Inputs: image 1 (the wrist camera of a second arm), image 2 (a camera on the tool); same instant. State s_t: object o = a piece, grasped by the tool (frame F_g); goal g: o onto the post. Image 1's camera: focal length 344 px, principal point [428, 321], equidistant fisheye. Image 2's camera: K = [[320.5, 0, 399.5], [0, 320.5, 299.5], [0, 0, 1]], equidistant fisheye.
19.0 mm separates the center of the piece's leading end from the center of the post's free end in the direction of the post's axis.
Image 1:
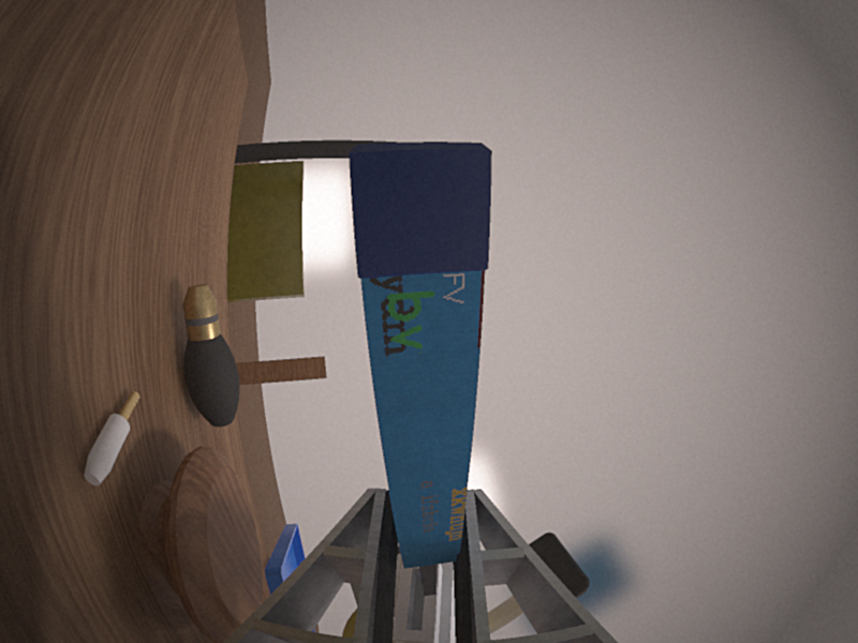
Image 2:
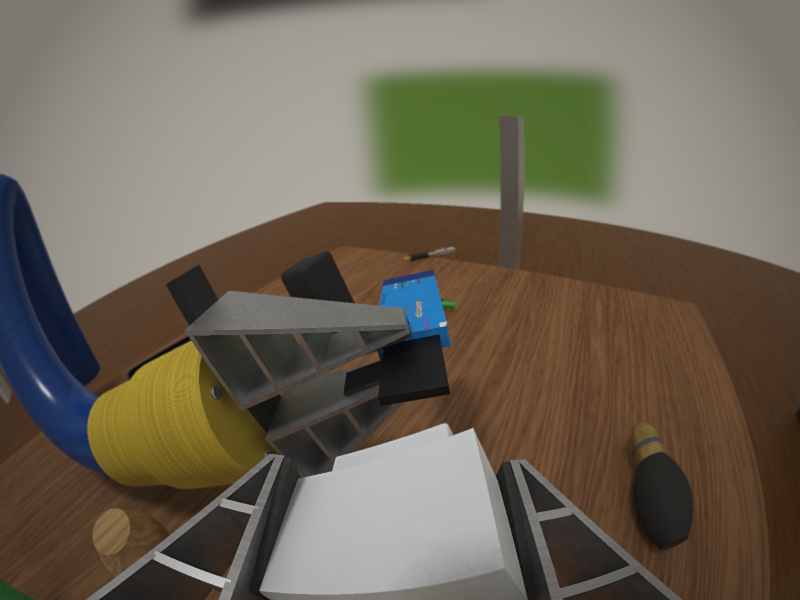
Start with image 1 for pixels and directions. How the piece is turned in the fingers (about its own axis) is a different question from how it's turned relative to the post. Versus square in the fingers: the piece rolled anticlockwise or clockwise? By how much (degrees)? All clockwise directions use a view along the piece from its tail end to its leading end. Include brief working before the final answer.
Across its leading end, its midline runs from [396, 597] to [437, 599]
Square in the fingers, that would run from [397, 605] to [435, 591]
So it's rolled about 26° anticlockwise
Answer: anticlockwise, 26°

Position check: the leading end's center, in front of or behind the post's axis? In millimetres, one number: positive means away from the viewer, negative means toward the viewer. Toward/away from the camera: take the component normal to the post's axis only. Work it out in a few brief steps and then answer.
Image 1: leading end at [416, 598], post at [424, 562]
Image 2: leading end at [399, 458], post at [414, 396]
Let g be the gap along the axis, d the offset away from image 1's camera, and s the offset to the right in image 1
s ≈ -3.3 mm
In image 1 it looks 12.0 mm out along the axis: 0.39 g - 0.92 d - 0.04 s = 12.0
In image 2 it looks 15.5 mm out along the axis: 0.64 g - 0.17 d - 0.75 s = 15.5
Solving: g = 19.1 mm, d = -4.8 mm
Answer: -4.8

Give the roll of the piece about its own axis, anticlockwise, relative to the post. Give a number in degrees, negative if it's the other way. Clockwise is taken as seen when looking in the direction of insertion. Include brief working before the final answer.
Across its leading end, its midline runs from [396, 597] to [437, 599]
Matched to the post, that would run from [396, 601] to [437, 595]
So it's rolled about 13° anticlockwise
Answer: +13

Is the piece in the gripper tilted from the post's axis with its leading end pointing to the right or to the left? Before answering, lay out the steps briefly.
Leading end at [416, 598]
30 mm back along its center line: [428, 617]
If it were straight, that would be at [420, 619]
The difference has a component of 8.5 px to the right
At about 2.7 px/mm, that's 8.5 / 2.7 = 3.1 mm
Its tail end leans asin(3.1 / 30) = 6° that way, so its leading end points to the left
Answer: left
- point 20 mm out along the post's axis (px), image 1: [426, 585]
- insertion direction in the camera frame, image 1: [-0.01, -0.89, -0.45]
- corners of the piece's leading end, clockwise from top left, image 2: [334, 456], [446, 421], [464, 456], [359, 486]
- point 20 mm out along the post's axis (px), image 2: [415, 450]
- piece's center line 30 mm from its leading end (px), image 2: [392, 568]
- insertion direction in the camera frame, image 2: [0.02, -0.39, 0.92]
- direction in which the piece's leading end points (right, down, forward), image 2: [0.04, -0.29, 0.96]
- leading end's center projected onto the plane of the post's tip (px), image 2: [400, 407]
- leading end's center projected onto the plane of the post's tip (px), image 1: [413, 579]
